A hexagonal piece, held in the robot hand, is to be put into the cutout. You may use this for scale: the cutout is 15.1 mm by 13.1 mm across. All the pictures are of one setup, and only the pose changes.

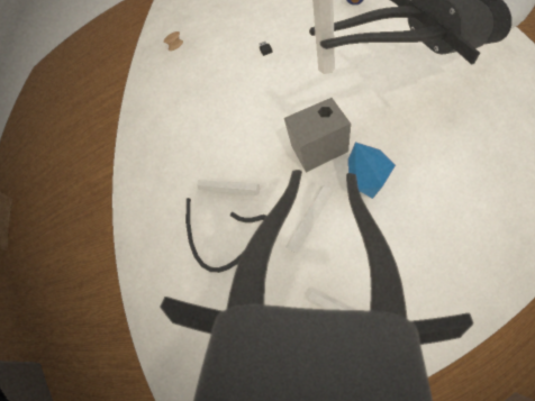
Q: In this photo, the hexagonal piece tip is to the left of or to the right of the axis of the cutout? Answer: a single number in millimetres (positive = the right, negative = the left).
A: 3
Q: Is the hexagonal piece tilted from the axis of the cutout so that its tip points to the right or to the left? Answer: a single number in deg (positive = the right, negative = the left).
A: 1
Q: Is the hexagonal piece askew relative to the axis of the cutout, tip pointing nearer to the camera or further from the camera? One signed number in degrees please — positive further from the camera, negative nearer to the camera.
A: -2
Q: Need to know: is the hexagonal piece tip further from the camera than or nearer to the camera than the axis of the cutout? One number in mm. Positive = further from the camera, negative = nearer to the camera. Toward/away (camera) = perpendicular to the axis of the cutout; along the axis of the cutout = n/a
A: -2
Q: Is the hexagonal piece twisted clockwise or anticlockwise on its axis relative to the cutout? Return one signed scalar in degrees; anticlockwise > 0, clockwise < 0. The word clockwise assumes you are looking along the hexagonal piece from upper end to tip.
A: 14
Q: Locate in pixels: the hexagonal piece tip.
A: (326, 69)
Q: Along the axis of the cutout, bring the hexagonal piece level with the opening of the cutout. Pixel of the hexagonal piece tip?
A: (328, 113)

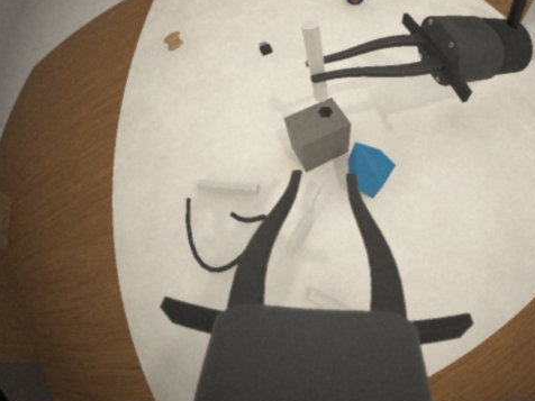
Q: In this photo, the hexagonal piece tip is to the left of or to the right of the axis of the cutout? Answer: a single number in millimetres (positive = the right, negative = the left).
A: -3
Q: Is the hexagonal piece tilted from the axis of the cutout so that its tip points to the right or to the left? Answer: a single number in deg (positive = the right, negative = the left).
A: 4
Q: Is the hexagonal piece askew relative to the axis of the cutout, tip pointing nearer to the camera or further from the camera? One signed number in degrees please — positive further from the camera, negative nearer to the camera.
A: -4
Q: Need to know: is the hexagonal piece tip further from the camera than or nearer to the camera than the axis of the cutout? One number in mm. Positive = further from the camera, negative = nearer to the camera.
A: -2
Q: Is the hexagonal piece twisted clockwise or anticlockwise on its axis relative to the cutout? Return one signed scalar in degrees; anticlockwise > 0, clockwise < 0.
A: -11
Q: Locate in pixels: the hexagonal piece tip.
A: (321, 96)
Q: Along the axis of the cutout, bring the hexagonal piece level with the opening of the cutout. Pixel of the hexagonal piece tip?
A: (322, 113)

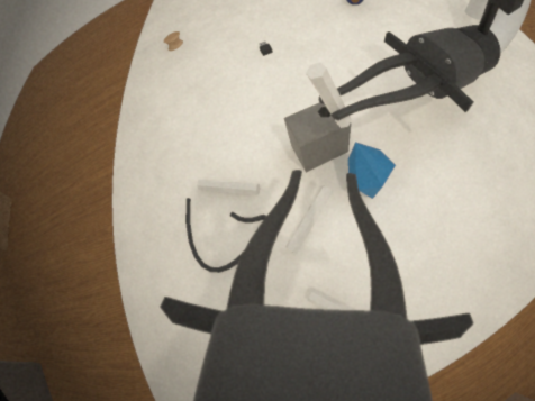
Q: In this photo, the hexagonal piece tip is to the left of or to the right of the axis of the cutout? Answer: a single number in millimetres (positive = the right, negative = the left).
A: 16
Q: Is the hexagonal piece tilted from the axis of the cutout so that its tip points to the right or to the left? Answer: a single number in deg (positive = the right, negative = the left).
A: 16
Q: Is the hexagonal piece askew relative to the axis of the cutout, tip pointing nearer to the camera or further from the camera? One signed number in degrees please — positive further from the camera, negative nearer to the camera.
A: 10
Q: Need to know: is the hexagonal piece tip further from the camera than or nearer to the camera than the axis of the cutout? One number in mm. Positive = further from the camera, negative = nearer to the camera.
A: -25
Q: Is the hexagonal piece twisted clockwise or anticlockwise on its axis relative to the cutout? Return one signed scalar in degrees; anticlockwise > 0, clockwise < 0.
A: 5
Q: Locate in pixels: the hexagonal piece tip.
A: (343, 121)
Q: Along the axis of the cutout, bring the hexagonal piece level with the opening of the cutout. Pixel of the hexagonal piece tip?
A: (343, 133)

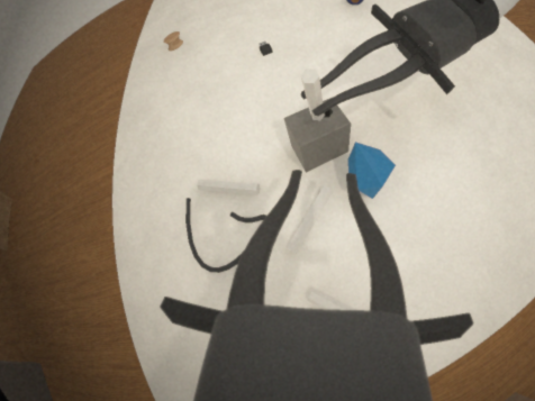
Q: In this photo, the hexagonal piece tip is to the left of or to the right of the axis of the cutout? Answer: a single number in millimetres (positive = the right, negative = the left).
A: -7
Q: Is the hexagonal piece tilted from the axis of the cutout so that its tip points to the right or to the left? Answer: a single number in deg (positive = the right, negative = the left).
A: 2
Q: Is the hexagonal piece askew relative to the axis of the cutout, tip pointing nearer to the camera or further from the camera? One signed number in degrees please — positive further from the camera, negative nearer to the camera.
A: 16
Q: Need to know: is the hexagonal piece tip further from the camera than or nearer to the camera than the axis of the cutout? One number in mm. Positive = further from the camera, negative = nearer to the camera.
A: -4
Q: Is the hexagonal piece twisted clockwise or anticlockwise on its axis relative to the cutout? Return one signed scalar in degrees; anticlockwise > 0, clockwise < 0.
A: -4
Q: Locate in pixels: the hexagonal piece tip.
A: (317, 114)
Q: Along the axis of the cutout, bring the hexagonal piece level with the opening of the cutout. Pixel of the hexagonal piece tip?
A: (317, 115)

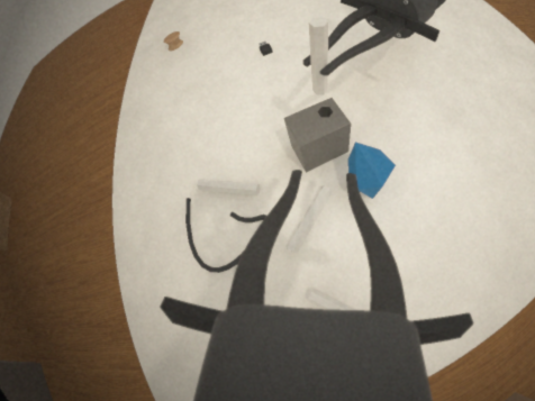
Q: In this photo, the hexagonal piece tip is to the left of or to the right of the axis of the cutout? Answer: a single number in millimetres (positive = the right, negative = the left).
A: -4
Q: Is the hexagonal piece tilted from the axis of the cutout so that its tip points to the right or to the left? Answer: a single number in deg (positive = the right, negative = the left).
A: -1
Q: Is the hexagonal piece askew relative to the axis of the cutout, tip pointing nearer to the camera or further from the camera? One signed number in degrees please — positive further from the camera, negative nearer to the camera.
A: 2
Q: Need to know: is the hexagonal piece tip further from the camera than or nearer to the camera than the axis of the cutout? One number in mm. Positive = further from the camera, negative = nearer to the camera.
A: 3
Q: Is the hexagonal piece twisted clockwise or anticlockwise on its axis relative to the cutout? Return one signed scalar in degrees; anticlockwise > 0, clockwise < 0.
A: 7
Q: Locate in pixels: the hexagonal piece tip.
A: (320, 89)
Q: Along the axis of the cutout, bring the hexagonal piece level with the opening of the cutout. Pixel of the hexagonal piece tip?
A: (321, 109)

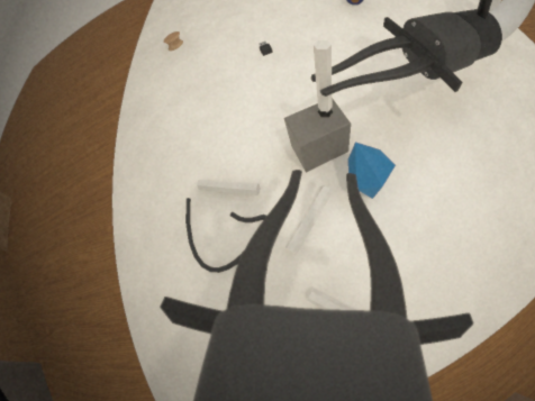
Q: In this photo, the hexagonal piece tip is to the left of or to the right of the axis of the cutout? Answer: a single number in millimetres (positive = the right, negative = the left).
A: 0
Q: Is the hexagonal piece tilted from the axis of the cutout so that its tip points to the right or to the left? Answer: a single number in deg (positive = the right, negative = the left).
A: 0
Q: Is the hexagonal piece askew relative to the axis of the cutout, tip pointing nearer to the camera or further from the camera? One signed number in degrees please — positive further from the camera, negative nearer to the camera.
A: 0
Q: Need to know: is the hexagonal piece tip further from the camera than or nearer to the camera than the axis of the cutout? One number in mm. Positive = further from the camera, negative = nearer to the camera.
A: 0
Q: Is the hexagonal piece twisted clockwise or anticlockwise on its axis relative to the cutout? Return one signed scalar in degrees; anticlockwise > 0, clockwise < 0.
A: 0
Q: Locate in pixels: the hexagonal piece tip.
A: (325, 106)
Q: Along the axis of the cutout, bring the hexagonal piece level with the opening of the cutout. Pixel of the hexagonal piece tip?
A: (325, 111)

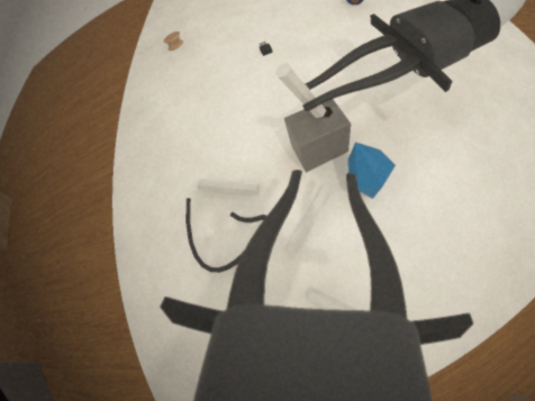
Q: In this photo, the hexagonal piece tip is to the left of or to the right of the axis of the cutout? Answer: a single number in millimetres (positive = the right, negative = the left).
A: -5
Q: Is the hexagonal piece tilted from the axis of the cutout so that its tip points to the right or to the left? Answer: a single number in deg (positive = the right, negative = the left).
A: 19
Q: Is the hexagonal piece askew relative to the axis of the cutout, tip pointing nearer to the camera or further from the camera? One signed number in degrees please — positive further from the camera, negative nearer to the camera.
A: 10
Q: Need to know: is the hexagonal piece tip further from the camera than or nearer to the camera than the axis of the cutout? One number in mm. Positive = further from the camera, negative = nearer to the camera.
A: -3
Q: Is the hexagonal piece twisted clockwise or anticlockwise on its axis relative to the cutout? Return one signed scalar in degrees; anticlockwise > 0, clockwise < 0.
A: 1
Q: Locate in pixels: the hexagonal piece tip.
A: (319, 111)
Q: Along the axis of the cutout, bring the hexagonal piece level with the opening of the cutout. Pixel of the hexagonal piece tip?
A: (319, 114)

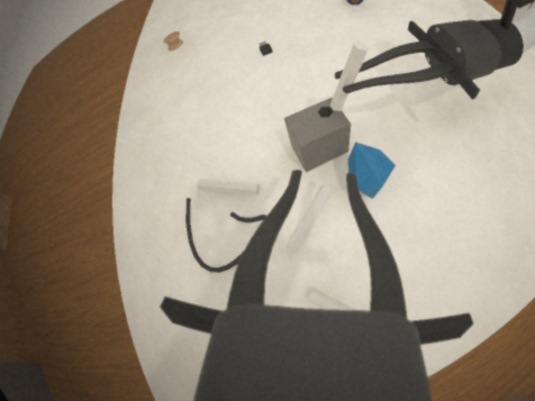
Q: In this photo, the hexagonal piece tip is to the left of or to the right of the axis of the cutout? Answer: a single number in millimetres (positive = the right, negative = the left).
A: 11
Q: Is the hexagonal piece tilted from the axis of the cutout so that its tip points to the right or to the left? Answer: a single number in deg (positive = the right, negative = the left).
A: -15
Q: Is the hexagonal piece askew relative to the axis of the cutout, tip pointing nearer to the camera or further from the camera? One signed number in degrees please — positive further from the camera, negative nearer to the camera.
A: -4
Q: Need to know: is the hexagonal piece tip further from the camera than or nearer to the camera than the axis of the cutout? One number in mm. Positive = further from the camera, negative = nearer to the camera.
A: 5
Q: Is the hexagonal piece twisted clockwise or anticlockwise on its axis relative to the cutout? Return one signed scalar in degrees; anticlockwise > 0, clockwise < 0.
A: 4
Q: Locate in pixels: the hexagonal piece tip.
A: (336, 106)
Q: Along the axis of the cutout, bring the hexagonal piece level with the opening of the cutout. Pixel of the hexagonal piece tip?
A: (336, 107)
